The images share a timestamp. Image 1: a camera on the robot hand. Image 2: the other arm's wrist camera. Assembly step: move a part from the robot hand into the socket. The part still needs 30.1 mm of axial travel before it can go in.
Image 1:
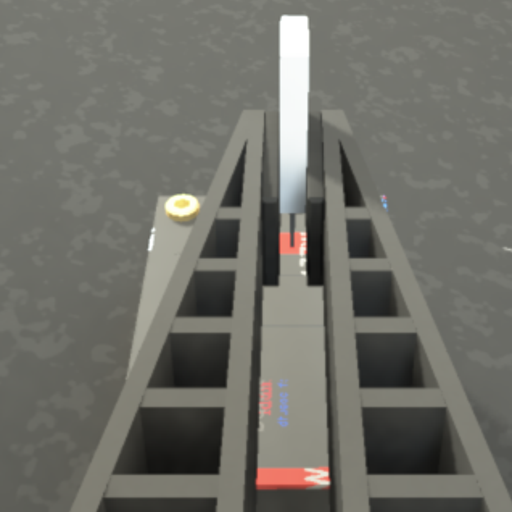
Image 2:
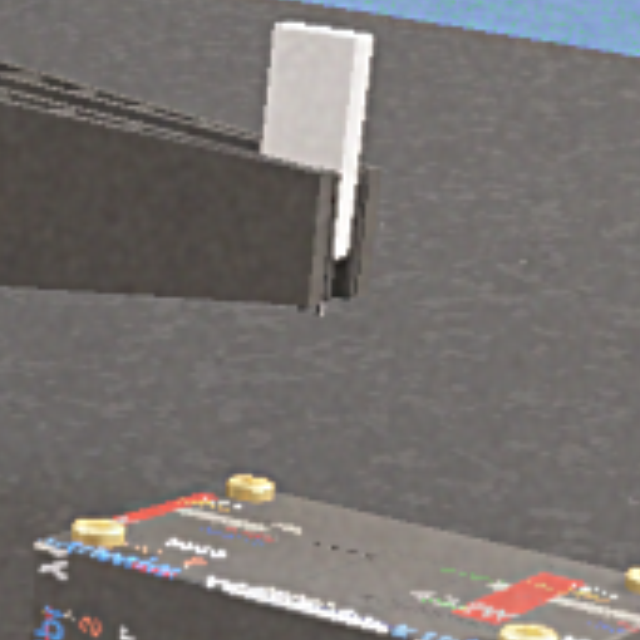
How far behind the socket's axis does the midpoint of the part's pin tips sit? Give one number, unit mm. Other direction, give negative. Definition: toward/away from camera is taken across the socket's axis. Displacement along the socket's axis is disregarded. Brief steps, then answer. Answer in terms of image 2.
Image 2: tip at (292, 308), socket at (341, 549)
Image 1: tip at (292, 230), socket at (250, 343)
Let g be the gap along the axis, d the offset away from image 2's camera, and s the offset to the right in image 2
s ≈ -9.1 mm
In image 2 it looks 28.3 mm out along the axis: 0.97 g + 0.25 d = 28.3
In image 1 it looks 6.7 mm across the axis (right is positive): -0.9 d - 0.44 s = 6.7
Solving: g = 29.9 mm, d = -3.0 mm
So: -3.0
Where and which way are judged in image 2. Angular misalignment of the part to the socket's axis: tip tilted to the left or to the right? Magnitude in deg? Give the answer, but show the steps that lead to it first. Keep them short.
Tip at (292, 308)
30 mm back along its center line: (321, 48)
If it were straight, that would be at (316, 47)
The difference has a component of 4.4 px to the right
At about 8.58 px/mm, that's 4.4 / 8.58 = 0.5 mm
Its tail end leans asin(0.5 / 30) = 1° that way, so its tip points to the left
So: 1° left
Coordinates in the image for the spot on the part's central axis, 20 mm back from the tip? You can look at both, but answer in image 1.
(293, 114)
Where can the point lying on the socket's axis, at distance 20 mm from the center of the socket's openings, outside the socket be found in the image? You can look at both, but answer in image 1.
(247, 253)
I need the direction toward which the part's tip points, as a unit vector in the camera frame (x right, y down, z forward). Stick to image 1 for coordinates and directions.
[-0.01, 0.84, 0.55]
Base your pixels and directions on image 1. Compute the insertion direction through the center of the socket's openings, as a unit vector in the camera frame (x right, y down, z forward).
[0.00, 0.82, 0.57]
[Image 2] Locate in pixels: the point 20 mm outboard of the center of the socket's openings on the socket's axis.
(358, 393)
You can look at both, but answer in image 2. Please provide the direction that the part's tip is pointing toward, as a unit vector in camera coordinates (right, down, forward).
[-0.10, 0.91, 0.40]
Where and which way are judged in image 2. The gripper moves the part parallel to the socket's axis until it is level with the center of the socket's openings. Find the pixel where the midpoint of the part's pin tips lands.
(270, 548)
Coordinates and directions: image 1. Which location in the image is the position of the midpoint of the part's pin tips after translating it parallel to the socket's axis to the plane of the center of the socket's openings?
(292, 371)
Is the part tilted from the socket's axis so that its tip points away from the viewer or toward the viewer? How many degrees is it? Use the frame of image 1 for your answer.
1° toward
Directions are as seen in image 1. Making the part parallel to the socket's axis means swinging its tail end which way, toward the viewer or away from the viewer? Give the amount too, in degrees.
1° toward
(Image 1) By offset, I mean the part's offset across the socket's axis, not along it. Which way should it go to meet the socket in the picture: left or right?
Left
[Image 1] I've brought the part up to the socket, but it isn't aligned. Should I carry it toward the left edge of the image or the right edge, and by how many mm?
The left edge, 6.9 mm
